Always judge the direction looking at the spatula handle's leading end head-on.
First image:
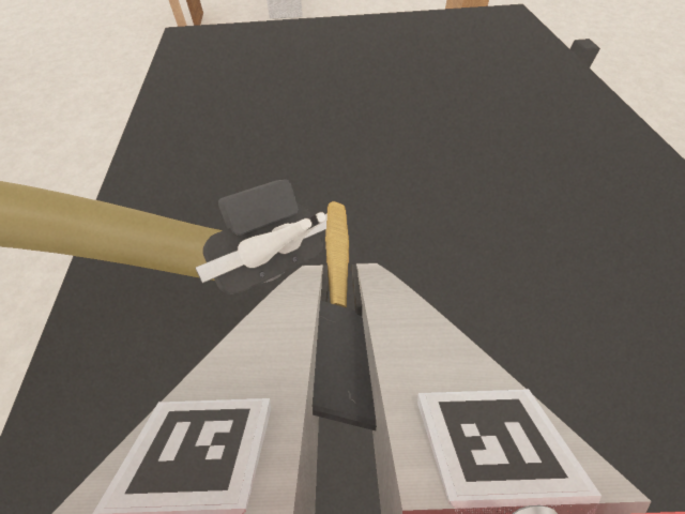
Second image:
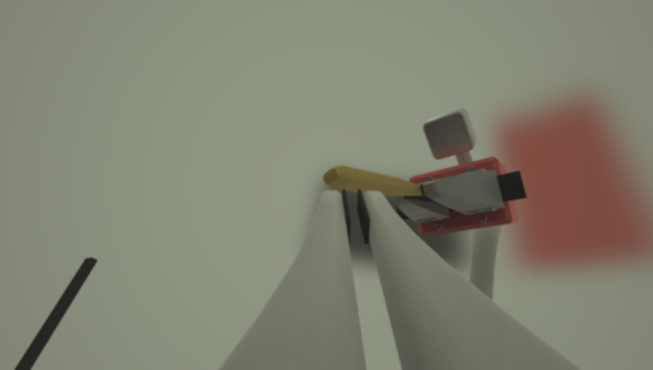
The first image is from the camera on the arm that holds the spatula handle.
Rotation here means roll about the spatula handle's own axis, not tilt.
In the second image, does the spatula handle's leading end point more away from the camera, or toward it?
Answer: toward
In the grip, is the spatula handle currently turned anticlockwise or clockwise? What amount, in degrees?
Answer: anticlockwise, 21 degrees
